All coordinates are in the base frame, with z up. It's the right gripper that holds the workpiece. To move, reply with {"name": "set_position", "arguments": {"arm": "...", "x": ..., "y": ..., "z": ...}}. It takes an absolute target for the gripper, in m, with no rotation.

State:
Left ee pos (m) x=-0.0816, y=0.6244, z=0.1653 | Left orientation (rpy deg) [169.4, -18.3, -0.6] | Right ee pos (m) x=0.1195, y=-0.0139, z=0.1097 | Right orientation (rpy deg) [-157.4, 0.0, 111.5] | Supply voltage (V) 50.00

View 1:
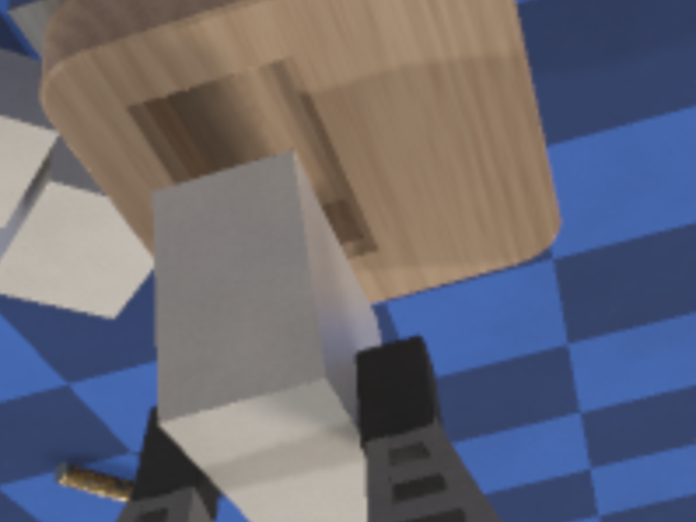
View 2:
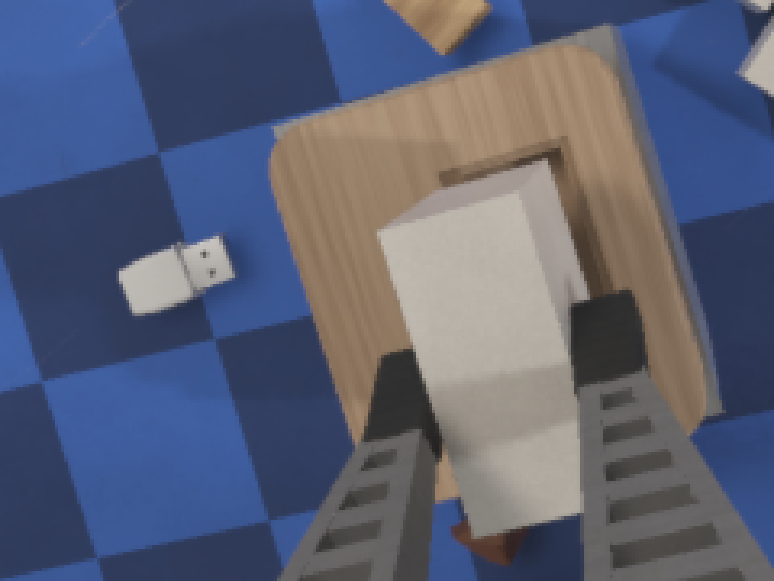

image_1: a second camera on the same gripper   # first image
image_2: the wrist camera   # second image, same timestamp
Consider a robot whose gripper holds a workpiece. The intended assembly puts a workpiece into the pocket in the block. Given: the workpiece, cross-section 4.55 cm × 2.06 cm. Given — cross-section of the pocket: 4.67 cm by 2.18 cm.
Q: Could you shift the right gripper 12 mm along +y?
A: {"name": "set_position", "arguments": {"arm": "right", "x": 0.1195, "y": -0.0019, "z": 0.1097}}
